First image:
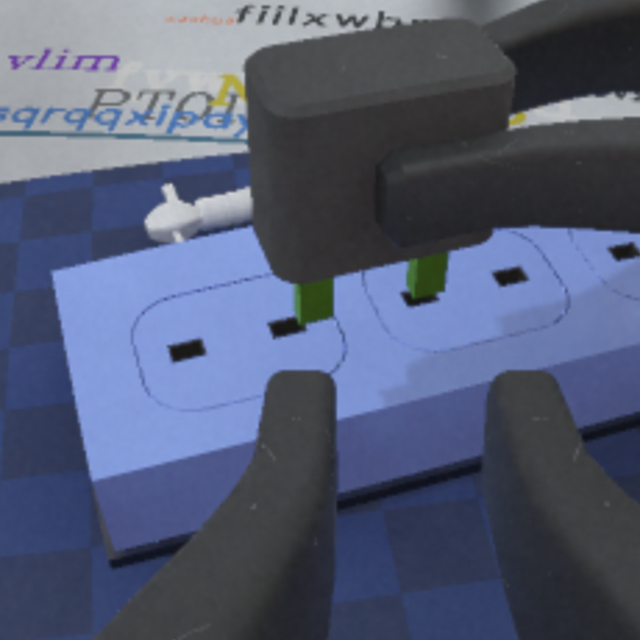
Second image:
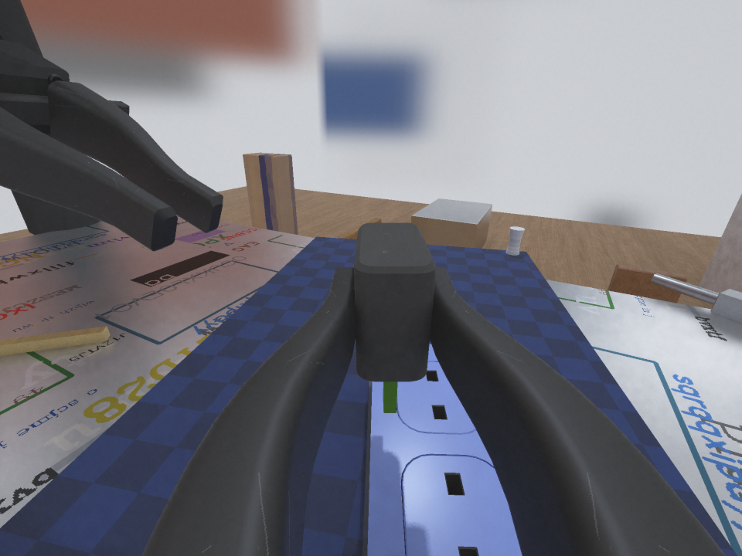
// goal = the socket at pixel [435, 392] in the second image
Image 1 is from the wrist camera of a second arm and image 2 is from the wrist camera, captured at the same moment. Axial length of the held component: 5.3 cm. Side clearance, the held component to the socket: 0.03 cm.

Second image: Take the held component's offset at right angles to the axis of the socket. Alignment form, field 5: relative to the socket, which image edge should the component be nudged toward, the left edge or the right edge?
Right edge

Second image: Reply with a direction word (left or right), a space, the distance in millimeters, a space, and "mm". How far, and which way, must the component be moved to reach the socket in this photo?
right 19 mm

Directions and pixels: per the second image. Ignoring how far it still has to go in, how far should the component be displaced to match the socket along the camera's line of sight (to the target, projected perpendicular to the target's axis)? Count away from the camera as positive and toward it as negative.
+25 mm

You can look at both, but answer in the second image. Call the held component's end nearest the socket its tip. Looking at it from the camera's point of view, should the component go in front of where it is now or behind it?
behind
